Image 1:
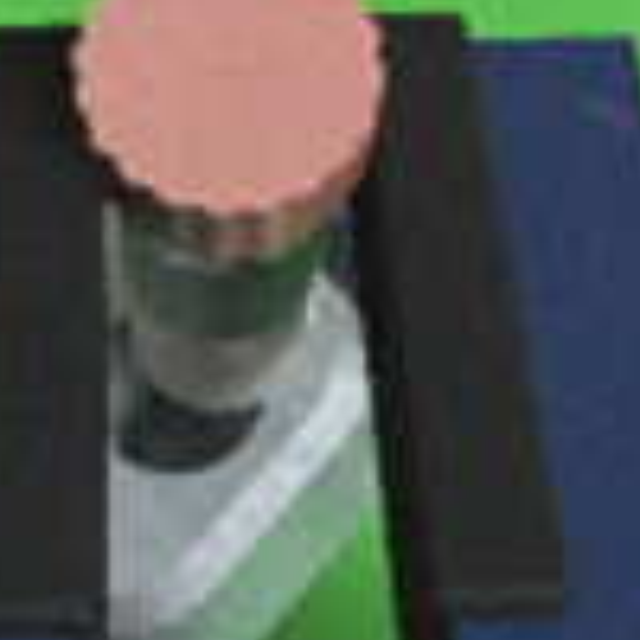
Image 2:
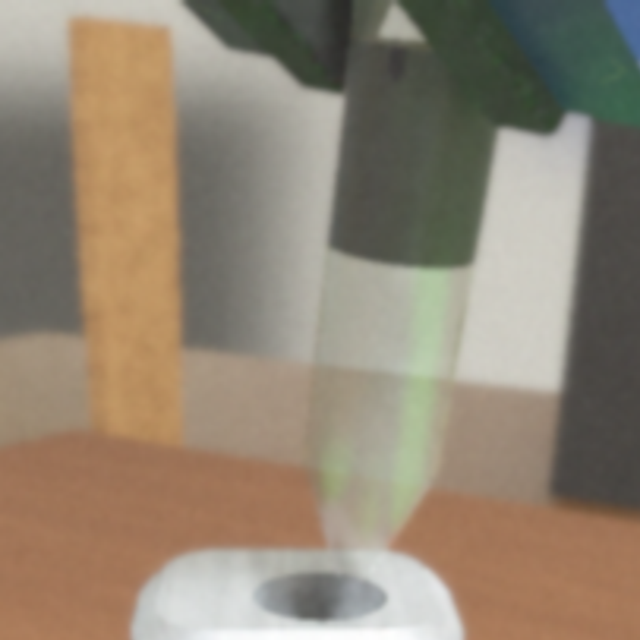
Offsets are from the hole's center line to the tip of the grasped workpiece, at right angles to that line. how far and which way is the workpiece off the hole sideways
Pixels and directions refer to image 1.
3.0 mm right

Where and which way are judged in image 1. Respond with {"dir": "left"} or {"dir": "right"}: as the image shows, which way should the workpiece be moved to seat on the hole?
{"dir": "left"}

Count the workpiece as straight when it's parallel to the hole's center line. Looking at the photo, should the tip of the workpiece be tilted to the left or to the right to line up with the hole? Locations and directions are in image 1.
To the right.

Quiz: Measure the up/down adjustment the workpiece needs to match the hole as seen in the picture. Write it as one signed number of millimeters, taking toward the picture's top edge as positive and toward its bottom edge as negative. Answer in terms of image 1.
-0.9 mm
